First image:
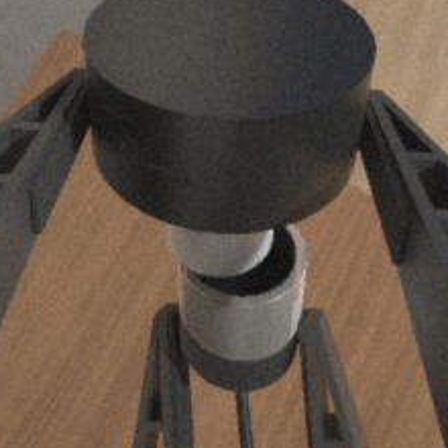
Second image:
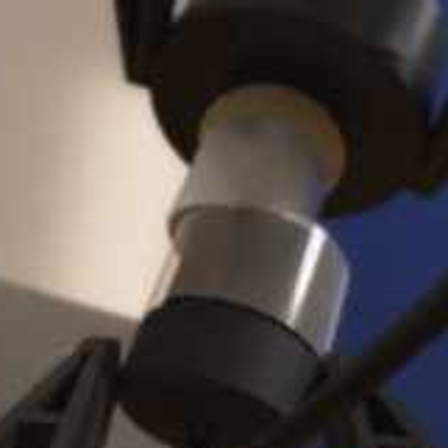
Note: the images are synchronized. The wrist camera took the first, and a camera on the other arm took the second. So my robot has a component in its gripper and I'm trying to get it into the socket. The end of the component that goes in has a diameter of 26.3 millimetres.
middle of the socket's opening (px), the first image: (241, 248)
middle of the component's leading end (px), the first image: (218, 233)
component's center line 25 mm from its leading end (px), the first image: (222, 157)
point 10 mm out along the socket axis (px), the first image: (242, 219)
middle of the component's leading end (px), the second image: (230, 249)
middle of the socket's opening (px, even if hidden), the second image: (261, 256)
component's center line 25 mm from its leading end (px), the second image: (269, 153)
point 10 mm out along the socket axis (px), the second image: (275, 214)
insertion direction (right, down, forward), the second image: [-0.31, 0.79, -0.52]
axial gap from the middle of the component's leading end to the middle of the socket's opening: 1.2 mm
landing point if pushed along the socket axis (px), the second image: (228, 254)
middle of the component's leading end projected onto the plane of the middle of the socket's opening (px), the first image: (218, 237)
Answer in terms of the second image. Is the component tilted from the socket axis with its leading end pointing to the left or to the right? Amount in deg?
2.0 degrees left
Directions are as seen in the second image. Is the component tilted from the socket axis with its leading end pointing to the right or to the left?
left
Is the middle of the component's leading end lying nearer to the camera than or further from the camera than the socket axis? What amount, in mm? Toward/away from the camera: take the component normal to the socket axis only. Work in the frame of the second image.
2.9 mm further
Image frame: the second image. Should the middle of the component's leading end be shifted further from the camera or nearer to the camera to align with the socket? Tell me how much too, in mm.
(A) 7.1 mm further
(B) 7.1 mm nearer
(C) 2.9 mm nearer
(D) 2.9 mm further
C
